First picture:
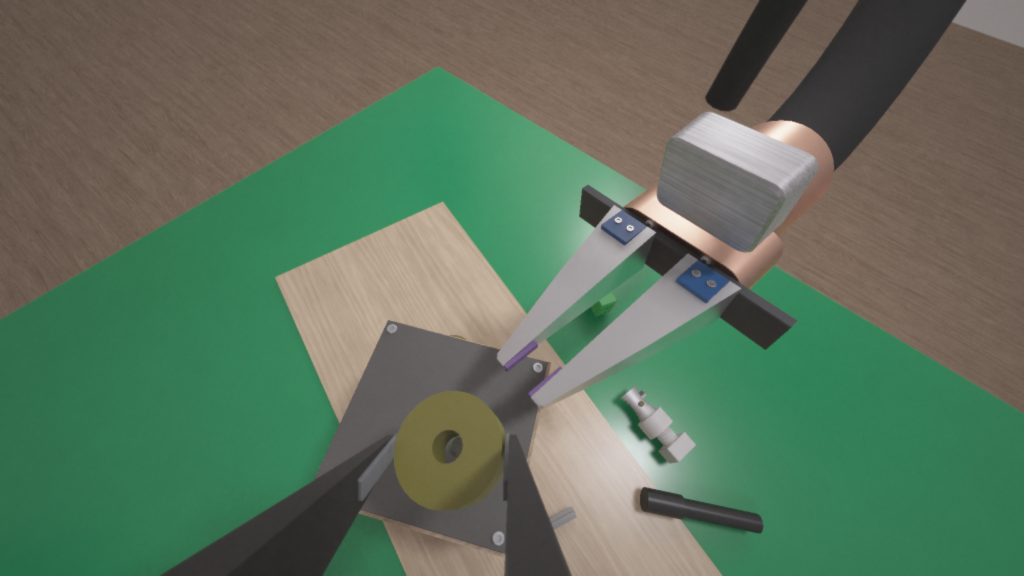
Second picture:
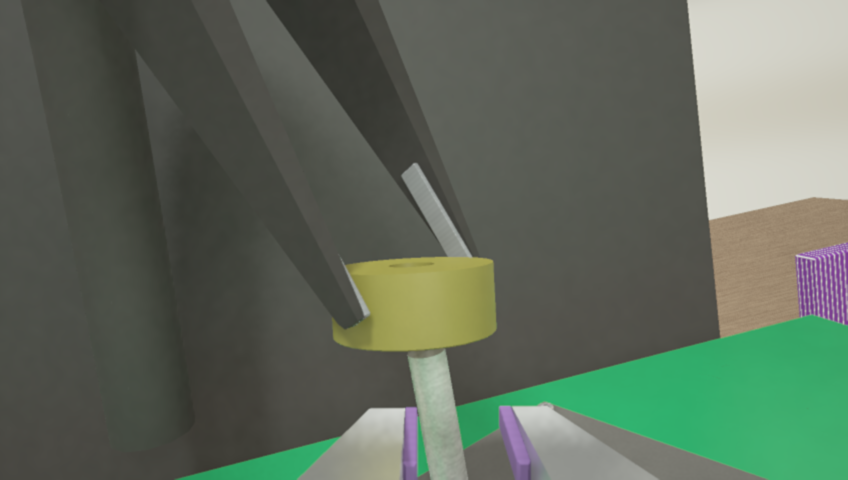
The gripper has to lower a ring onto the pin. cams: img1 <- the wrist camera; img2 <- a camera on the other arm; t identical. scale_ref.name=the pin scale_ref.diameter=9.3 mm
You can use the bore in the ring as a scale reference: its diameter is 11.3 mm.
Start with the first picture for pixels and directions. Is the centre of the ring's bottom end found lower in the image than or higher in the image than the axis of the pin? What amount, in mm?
lower, 2.4 mm
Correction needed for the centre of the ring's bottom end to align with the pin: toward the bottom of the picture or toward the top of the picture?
up
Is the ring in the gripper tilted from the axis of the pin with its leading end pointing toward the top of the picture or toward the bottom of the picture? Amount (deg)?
down, 1°
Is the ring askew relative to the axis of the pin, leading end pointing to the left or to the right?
right
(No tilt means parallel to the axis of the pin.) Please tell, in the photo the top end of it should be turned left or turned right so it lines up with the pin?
right
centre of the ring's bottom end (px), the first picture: [458, 451]
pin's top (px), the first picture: [459, 445]
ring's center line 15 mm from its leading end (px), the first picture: [448, 446]
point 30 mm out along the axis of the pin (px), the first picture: [452, 436]
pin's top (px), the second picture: [425, 345]
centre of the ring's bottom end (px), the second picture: [415, 331]
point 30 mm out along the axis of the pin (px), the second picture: [403, 225]
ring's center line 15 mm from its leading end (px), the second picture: [411, 270]
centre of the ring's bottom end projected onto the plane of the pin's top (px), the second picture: [417, 344]
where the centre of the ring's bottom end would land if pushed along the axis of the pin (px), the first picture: [459, 451]
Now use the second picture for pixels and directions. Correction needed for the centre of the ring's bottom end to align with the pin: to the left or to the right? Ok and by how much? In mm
right, 1.8 mm
